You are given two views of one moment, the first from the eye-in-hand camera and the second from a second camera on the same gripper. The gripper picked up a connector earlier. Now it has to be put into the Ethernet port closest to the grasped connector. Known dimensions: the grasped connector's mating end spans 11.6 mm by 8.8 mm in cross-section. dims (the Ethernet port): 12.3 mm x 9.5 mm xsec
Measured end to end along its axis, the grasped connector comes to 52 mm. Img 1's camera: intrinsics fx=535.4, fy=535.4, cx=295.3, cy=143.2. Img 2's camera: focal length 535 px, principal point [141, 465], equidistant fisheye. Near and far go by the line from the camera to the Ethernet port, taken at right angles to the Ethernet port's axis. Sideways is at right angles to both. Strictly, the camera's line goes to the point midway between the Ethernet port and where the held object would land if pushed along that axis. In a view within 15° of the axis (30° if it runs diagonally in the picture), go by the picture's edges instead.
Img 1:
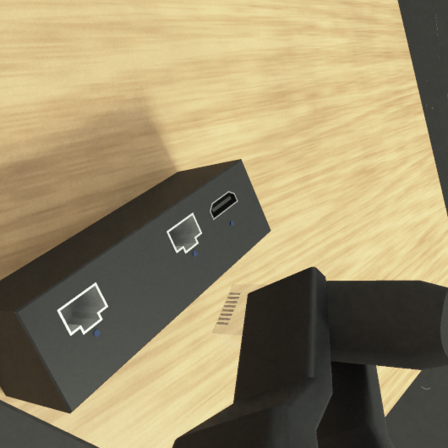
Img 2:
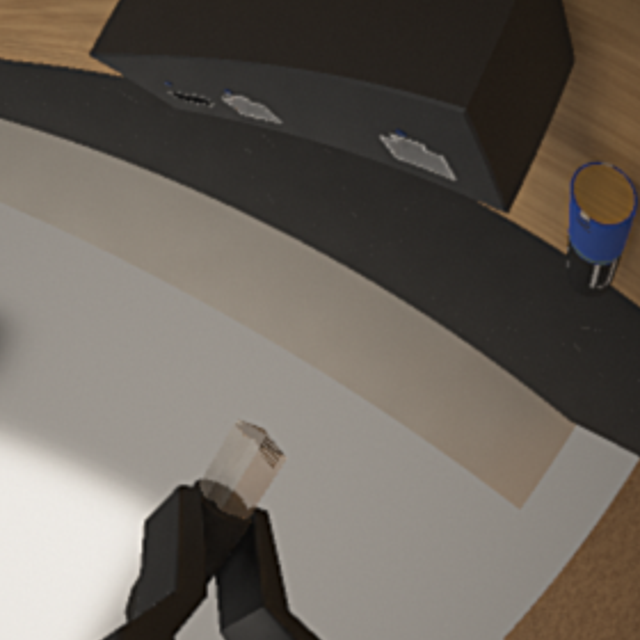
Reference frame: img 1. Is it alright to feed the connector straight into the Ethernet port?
No. Roll the connector 25.9 deg clockwise, as seen from its back end. Then guide it straight in.

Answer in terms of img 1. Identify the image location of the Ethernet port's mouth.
[83, 308]

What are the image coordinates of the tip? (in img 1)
[230, 315]

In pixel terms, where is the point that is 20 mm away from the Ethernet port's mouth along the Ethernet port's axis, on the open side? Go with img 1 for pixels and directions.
[123, 310]

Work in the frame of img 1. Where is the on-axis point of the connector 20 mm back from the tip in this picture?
[301, 318]

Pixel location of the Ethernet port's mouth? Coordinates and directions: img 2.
[418, 157]

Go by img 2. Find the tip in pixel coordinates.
[262, 437]

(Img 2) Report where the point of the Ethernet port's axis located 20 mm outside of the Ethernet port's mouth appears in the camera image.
[371, 246]

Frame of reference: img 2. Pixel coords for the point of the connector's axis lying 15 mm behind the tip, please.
[224, 499]

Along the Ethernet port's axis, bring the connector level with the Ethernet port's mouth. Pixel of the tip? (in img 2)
[418, 157]

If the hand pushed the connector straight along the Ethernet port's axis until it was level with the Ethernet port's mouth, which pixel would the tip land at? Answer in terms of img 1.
[83, 308]

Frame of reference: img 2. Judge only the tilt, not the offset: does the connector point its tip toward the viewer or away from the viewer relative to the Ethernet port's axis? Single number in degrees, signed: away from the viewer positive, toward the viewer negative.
0.0

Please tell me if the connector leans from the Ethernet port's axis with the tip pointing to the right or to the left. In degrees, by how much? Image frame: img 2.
0.0 deg

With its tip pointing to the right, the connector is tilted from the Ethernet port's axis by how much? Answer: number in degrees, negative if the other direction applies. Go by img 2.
0.0
